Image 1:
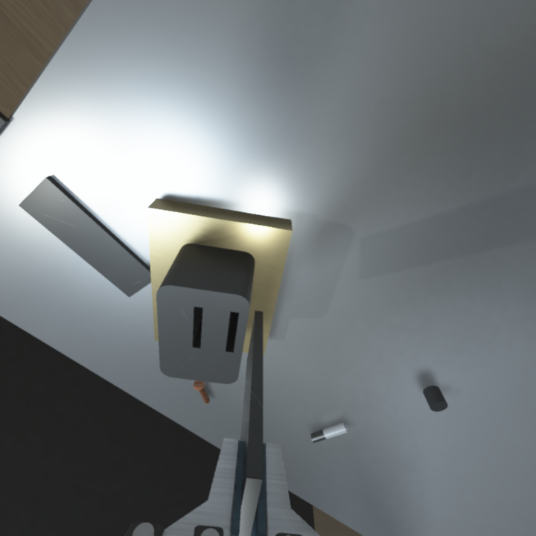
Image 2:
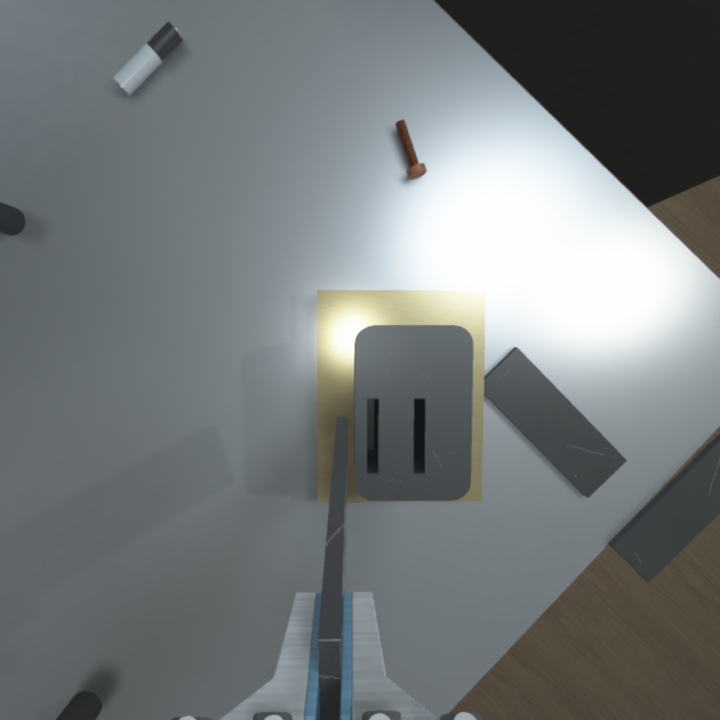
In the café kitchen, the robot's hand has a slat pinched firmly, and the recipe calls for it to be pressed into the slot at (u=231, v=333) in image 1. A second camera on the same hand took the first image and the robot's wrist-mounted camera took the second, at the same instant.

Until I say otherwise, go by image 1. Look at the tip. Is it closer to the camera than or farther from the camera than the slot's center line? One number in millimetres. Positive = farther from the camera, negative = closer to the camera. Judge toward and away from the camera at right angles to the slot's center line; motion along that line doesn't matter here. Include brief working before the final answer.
Image 1: tip at (254, 336), slot at (231, 333)
Image 2: tip at (342, 451), slot at (372, 436)
Let g be the gap along the axis, d the offset away from image 1's camera, and s the offset to the right in image 1
s ≈ 13.6 mm
In image 1 it looks -0.1 mm out along the axis: 0.71 g + 0.7 d - 0.04 s = -0.1
In image 2 it looks 3.6 mm out along the axis: 0.24 g - 0.95 d - 0.17 s = 3.6
Solving: g = 5.4 mm, d = -4.9 mm
=> -4.9
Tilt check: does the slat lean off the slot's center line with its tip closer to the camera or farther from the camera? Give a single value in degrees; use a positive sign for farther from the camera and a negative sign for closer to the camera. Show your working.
Tip at (254, 336)
50 mm back along its center line: (251, 397)
If it were straight, that would be at (247, 418)
The difference has a component of 17.3 px closer to the camera
At about 1.35 px/mm, that's 17.3 / 1.35 = 12.8 mm
Its back end leans asin(12.8 / 50) = 15° that way, so its tip points farther from the camera
=> 15
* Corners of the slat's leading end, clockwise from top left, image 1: (255, 310), (262, 311), (254, 361), (246, 360)
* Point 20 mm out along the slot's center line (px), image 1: (227, 359)
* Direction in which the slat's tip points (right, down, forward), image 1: [-0.02, -0.31, 0.95]
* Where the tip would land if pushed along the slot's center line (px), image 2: (342, 447)
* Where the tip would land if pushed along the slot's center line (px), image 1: (255, 329)
